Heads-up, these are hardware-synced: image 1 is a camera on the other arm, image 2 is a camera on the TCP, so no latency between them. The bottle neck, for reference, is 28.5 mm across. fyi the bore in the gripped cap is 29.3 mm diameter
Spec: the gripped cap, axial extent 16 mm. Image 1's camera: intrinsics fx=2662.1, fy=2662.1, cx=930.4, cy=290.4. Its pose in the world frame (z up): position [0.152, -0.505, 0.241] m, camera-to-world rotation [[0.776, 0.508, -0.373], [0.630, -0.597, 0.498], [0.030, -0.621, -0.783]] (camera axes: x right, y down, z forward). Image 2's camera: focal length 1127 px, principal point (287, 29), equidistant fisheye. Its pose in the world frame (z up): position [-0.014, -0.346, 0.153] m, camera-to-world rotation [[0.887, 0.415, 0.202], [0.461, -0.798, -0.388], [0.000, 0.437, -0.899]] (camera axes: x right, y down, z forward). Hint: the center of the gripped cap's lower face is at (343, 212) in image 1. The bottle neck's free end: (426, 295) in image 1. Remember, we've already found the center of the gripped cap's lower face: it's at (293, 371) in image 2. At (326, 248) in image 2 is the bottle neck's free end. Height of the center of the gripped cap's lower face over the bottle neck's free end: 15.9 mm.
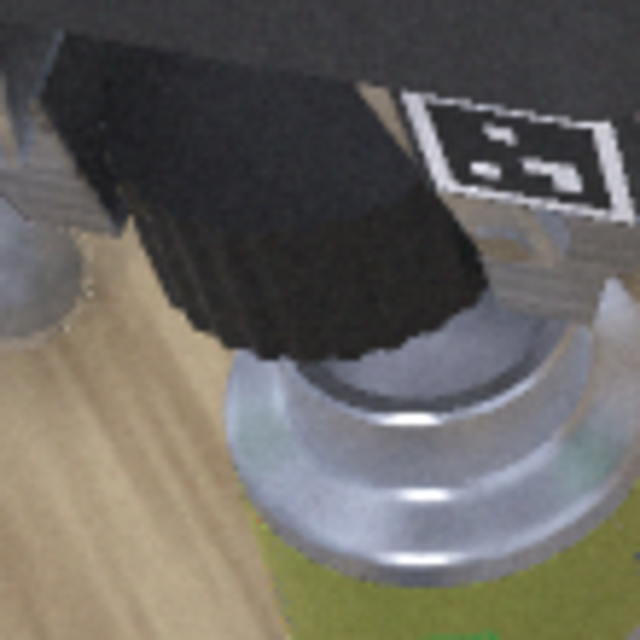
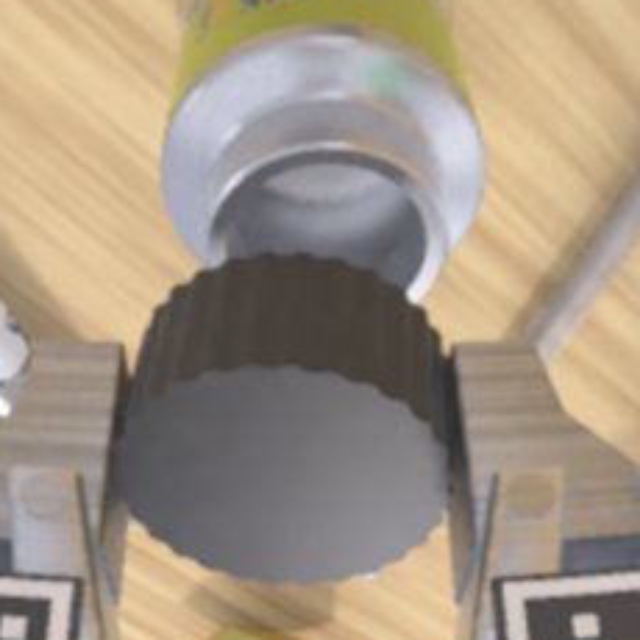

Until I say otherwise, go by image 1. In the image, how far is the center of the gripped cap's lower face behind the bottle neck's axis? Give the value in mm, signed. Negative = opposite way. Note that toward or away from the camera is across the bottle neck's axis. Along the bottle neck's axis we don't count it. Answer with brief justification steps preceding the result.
Image 1: leading end at (343, 212), bottle neck at (426, 295)
Image 2: leading end at (293, 371), bottle neck at (326, 248)
Let g be the gap along the axis, d the offset away from image 1's camera, and s the offset to the right in image 1
s ≈ -5.6 mm
In image 1 it looks 8.2 mm out along the axis: 0.63 g + 0.78 d + 0.01 s = 8.2
In image 2 it looks 13.0 mm out along the axis: 0.6 g - 0.73 d - 0.33 s = 13.0
Solving: g = 15.9 mm, d = -2.2 mm
Answer: -2.2
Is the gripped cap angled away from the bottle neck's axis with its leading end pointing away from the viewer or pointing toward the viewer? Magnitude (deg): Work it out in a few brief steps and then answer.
If it were straight, the gripped cap would be seen about 41° from end-on
It's seen about 43° from end-on
Its rear end leans 43 - 41 = 2° away from the viewer, so its leading end points toward the viewer
Answer: toward, 2 degrees
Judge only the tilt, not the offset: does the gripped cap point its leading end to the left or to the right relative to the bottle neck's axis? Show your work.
Leading end at (343, 212)
10 mm back along its center line: (317, 133)
If it were straight, that would be at (325, 134)
The difference has a component of 8.0 px to the left
At about 12.36 px/mm, that's 8.0 / 12.36 = 0.6 mm
Its rear end leans asin(0.6 / 10) = 3° that way, so its leading end points to the right
Answer: right
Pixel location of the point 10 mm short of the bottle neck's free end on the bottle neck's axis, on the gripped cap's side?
(412, 224)
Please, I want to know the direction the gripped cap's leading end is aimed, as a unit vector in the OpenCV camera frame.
[0.04, 0.63, 0.78]
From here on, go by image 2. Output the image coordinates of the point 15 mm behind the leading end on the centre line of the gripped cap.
(282, 476)
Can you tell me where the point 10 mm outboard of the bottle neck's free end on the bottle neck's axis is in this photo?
(329, 304)
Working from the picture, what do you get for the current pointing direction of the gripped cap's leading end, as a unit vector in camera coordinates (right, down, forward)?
[0.07, -0.44, 0.89]
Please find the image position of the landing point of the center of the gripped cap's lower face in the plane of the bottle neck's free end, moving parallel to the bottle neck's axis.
(292, 279)
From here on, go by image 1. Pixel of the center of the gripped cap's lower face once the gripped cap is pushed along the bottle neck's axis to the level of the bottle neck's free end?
(368, 325)
